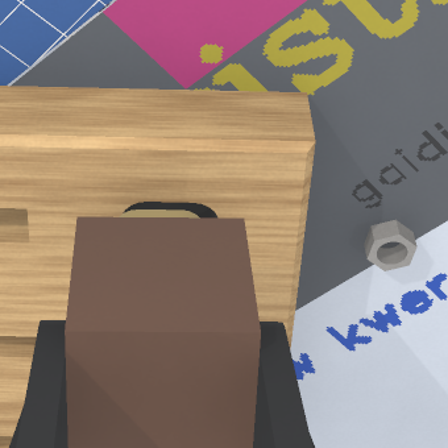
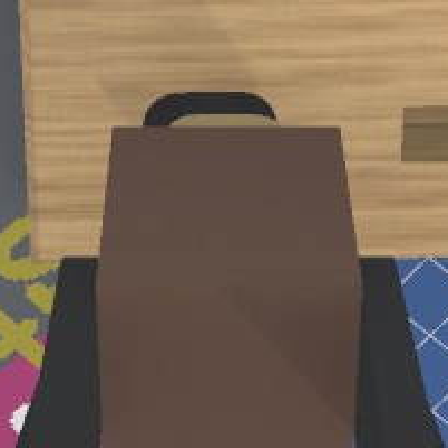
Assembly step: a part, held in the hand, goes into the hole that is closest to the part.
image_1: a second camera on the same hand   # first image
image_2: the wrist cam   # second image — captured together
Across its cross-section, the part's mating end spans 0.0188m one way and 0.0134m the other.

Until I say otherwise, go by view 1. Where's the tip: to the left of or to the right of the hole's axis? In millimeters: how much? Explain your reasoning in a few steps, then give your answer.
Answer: Tip at (158, 236), hole at (169, 229)
Gap along the axis ≈ 3.1 mm
Pushed straight in, it lands at (159, 226)
Its miss has a component of 10.4 px to the left
Scale that way ≈ 5.0 px/mm
Offset = 10.4 / 5.0 = 2.1 mm
So: Left, 2.1 mm
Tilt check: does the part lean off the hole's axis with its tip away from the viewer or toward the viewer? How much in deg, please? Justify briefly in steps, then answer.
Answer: If it were straight, the part would be seen about 42° from end-on
It's seen about 35° from end-on
Its back end leans 42 - 35 = 7° toward the viewer, so its tip points away from the viewer
So: Away, 7°
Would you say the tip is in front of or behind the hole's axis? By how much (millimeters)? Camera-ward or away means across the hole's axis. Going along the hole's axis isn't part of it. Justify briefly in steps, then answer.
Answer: View 1: tip at (158, 236), hole at (169, 229)
View 2: tip at (224, 151), hole at (209, 136)
Let g be the gap along the axis, d the offset away from view 1's camera, and s the offset to the right in view 1
s ≈ -2.1 mm
In view 1 it looks 1.5 mm out along the axis: 0.67 g + 0.74 d + 0.01 s = 1.5
In view 2 it looks 2.2 mm out along the axis: 0.45 g - 0.89 d - 0.04 s = 2.2
Solving: g = 3.1 mm, d = -0.8 mm
So: In front, 0.8 mm
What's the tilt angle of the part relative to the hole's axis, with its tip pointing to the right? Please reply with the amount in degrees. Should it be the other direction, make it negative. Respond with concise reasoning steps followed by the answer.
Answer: Tip at (158, 236)
30 mm back along its center line: (160, 337)
If it were straight, that would be at (155, 354)
The difference has a component of 4.4 px to the right
At about 5.79 px/mm, that's 4.4 / 5.79 = 0.8 mm
Its back end leans asin(0.8 / 30) = 2° that way, so its tip points to the left
So: -2
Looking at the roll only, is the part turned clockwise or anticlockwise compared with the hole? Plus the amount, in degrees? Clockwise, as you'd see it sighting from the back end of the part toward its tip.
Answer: 0°
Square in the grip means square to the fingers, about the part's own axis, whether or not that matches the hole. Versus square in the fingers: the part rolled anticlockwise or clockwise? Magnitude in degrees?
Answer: 0°
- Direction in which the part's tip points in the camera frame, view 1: [0.00, -0.43, 0.90]
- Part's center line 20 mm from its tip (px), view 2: (226, 239)
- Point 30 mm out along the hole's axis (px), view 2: (215, 244)
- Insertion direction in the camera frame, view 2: [-0.02, -0.31, 0.95]
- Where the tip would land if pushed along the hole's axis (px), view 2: (224, 141)
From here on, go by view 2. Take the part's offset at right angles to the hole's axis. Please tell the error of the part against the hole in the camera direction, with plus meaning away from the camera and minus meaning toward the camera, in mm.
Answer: +0.9 mm
